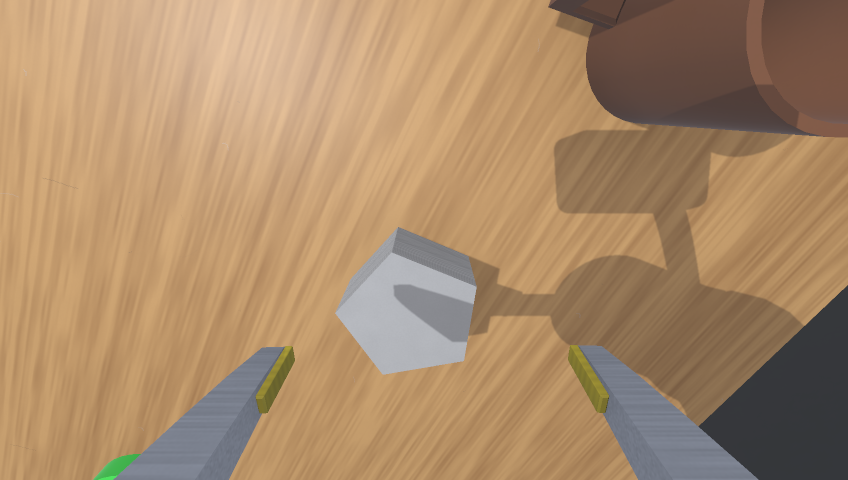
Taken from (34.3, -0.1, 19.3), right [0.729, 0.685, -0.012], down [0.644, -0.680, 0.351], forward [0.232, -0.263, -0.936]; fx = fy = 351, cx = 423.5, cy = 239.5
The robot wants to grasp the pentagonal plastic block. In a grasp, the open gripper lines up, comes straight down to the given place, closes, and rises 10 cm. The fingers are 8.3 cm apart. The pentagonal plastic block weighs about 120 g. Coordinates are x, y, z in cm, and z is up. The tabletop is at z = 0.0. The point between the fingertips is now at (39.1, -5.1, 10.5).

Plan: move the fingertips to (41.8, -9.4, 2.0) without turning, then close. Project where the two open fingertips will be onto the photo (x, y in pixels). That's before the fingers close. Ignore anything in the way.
(341, 327) and (484, 326)

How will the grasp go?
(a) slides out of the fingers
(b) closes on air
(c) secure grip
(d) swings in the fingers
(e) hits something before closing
c
